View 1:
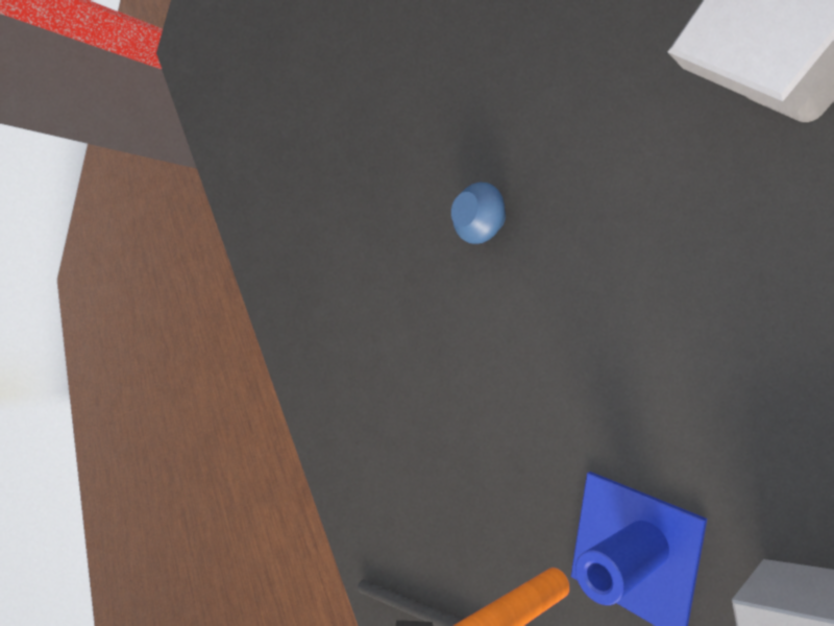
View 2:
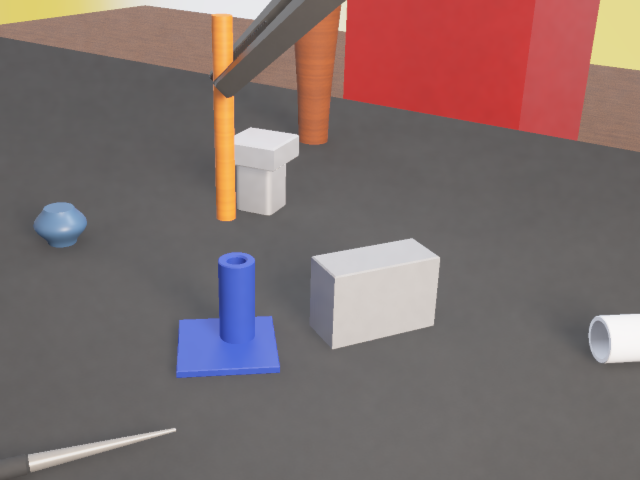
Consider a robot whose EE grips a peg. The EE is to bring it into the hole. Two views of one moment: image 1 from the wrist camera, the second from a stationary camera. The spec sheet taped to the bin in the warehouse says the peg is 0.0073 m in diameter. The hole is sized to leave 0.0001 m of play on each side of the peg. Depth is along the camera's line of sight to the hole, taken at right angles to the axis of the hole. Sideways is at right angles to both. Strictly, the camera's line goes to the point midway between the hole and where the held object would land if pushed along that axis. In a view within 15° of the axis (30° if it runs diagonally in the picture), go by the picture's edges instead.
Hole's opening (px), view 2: (236, 259)
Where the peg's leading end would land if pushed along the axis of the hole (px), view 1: (587, 562)
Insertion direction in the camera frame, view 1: [0.72, 0.04, 0.69]
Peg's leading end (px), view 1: (556, 582)
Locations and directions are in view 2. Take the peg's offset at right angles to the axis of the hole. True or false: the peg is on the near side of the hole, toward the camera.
False
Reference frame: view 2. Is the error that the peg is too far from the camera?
Yes
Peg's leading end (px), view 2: (226, 217)
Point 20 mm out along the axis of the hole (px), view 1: (560, 604)
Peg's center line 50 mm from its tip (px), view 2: (223, 88)
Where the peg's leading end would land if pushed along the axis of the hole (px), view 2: (226, 257)
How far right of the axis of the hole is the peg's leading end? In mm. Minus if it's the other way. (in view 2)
-3.6
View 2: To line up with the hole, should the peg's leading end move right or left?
Right
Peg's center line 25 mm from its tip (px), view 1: (499, 619)
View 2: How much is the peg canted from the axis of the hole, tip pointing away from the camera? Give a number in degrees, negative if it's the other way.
0
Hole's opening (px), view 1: (598, 577)
